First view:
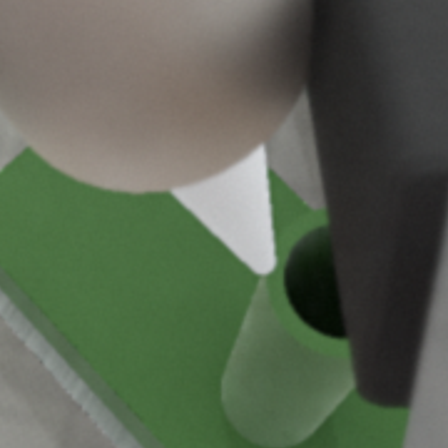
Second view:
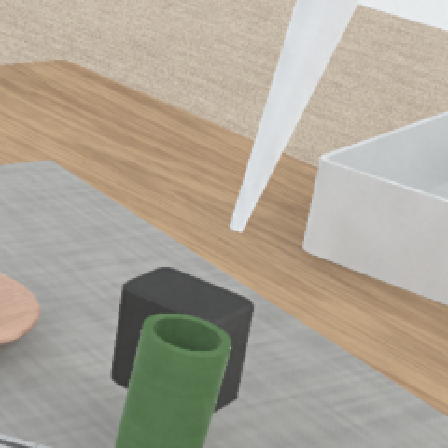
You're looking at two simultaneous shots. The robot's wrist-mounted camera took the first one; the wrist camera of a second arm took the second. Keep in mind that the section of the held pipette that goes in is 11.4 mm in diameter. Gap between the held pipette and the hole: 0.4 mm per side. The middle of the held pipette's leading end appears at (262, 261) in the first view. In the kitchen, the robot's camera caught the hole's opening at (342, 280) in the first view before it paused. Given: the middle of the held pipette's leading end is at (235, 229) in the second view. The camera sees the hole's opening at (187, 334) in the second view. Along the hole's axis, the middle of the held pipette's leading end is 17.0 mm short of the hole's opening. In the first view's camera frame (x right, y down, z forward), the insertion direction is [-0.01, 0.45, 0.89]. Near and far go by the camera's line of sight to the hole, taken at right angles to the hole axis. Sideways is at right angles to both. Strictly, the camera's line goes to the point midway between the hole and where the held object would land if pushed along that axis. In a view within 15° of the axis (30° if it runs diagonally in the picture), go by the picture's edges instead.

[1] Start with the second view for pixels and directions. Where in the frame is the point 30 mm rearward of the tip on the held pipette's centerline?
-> (302, 61)

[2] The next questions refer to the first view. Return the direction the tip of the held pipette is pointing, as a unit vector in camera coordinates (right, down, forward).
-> [0.21, 0.44, 0.87]

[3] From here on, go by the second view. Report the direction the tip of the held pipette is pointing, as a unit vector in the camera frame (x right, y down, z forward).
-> [-0.33, 0.90, 0.30]

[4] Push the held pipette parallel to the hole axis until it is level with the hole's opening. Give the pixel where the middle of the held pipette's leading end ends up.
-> (212, 317)

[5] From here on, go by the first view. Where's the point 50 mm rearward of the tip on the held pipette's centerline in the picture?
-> (156, 44)

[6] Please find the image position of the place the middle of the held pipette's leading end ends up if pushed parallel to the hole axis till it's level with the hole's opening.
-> (246, 304)

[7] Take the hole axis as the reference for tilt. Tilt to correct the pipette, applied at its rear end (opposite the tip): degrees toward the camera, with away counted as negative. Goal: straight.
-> -6°

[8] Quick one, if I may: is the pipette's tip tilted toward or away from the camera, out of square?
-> Away

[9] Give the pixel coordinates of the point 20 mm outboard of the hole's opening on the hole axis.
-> (375, 225)

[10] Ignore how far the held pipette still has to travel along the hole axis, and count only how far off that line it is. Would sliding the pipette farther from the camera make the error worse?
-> No

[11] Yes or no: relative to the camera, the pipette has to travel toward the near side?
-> No

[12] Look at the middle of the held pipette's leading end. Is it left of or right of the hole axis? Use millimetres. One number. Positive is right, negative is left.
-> -7.5

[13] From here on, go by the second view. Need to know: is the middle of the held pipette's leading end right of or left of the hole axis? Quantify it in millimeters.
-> Right, 3.5 mm

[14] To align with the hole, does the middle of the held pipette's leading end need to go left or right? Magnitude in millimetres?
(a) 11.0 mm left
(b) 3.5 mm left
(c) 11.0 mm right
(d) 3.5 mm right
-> b
